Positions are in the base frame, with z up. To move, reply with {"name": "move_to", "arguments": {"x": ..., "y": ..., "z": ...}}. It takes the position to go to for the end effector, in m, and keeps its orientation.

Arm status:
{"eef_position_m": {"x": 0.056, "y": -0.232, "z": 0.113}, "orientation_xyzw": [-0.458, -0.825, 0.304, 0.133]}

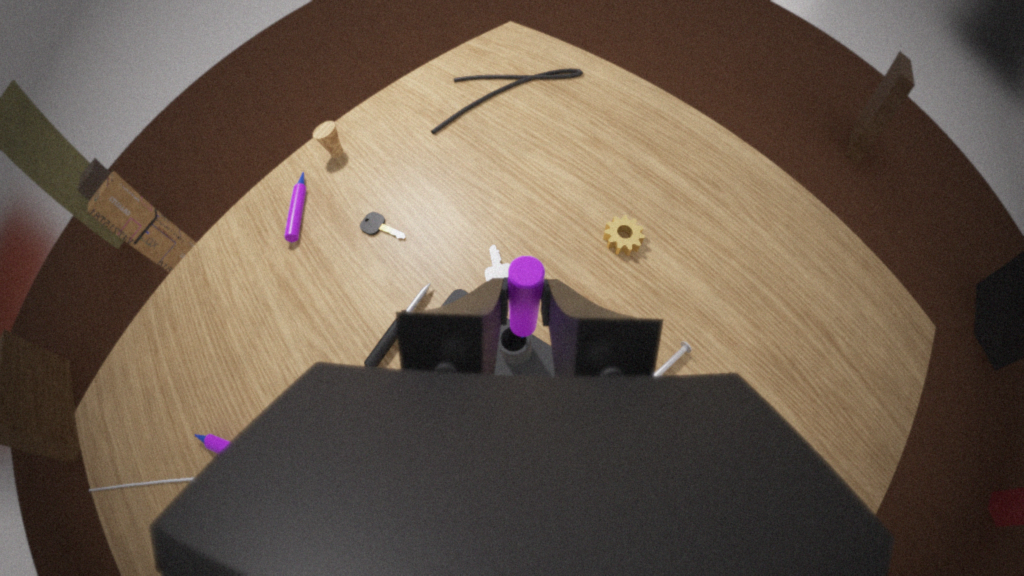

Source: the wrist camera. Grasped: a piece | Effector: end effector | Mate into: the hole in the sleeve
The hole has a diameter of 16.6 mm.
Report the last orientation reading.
[-0.458, -0.825, 0.304, 0.133]
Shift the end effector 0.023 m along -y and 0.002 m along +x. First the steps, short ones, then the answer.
Now at {"x": 0.056, "y": -0.232, "z": 0.113}
Move by {"x": 0.002, "y": -0.023, "z": 0.000}
x: 0.056 + 0.002 = 0.058
y: -0.232 - 0.023 = -0.255
z: 0.113 + 0.000 = 0.113
Answer: {"name": "move_to", "arguments": {"x": 0.058, "y": -0.255, "z": 0.113}}
